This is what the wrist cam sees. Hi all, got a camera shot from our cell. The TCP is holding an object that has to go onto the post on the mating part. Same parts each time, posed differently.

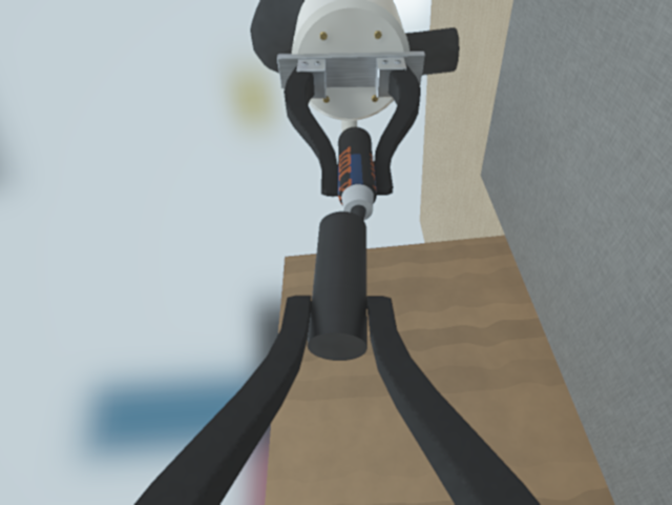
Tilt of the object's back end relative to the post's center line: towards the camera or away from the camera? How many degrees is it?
3 degrees away

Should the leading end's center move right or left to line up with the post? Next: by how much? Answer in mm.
6 mm right
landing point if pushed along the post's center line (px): x=342, y=216
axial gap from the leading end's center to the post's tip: 6 mm

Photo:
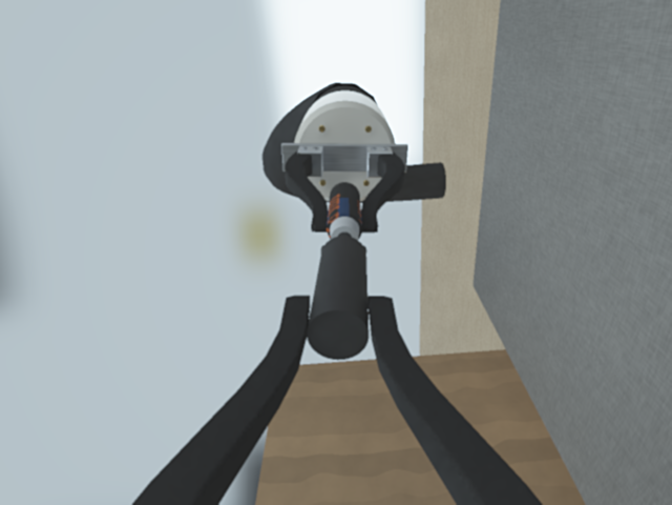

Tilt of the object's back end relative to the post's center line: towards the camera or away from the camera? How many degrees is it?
1 degree towards

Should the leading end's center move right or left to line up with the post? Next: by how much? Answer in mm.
0 mm
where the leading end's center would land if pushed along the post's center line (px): x=343, y=245
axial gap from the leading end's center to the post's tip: 10 mm

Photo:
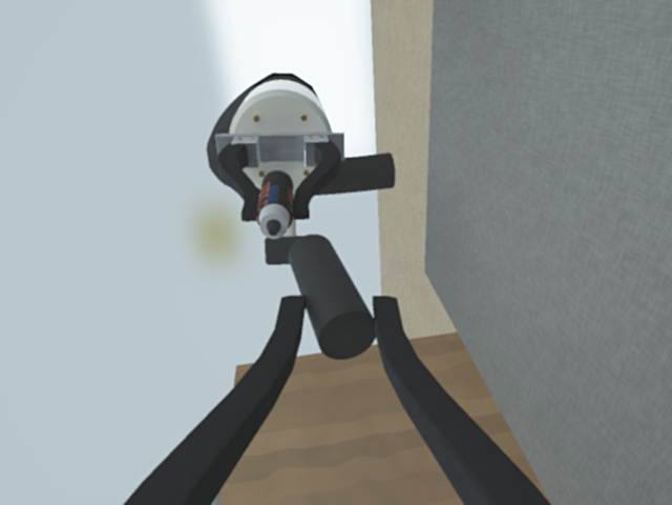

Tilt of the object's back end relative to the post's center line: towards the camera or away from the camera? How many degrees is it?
0 degrees

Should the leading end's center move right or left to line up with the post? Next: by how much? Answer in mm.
16 mm left
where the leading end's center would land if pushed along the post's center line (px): x=310, y=239
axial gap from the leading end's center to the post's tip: 13 mm

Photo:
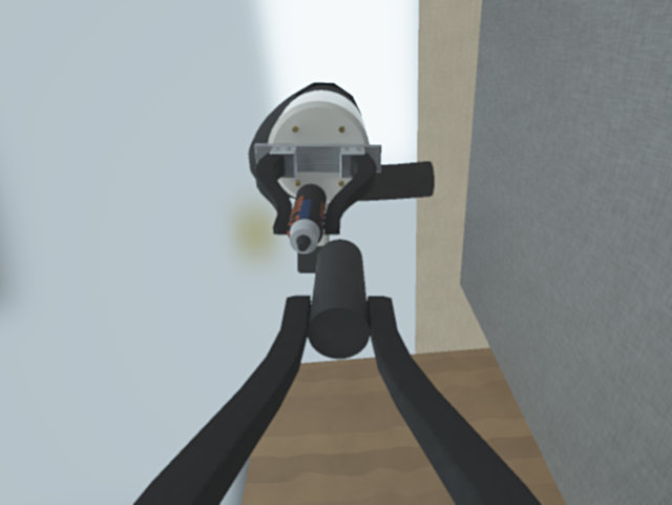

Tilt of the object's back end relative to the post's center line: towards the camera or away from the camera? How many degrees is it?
4 degrees towards

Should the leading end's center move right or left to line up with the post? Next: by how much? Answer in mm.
16 mm left
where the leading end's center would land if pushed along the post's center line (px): x=340, y=250
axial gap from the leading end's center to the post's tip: 8 mm

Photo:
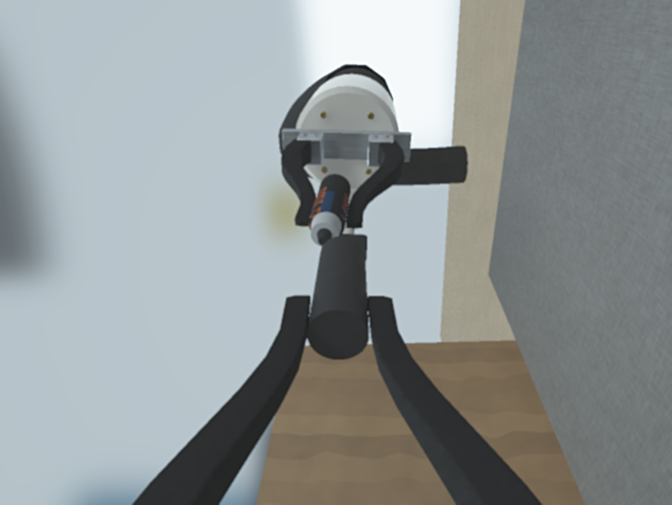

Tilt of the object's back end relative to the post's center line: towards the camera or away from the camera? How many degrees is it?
4 degrees towards

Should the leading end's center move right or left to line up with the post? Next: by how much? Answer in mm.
9 mm left
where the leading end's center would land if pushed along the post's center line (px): x=343, y=247
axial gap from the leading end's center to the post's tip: 7 mm

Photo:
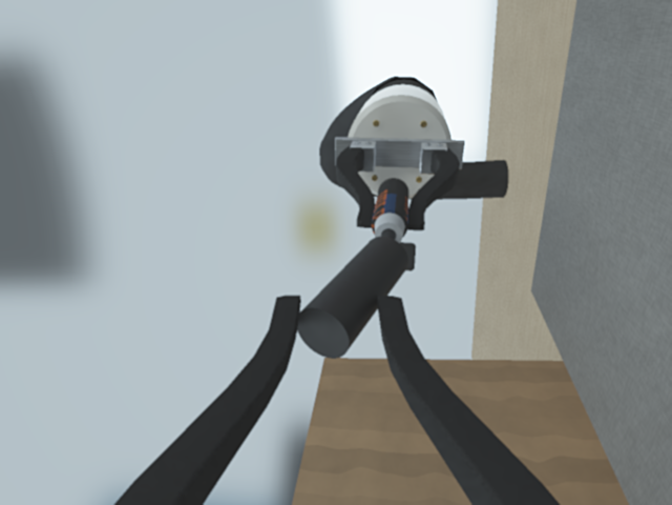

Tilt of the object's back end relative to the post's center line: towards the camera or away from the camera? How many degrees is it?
2 degrees away

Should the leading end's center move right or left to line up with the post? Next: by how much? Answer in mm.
0 mm
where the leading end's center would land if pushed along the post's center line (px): x=388, y=242
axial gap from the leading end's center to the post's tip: 12 mm
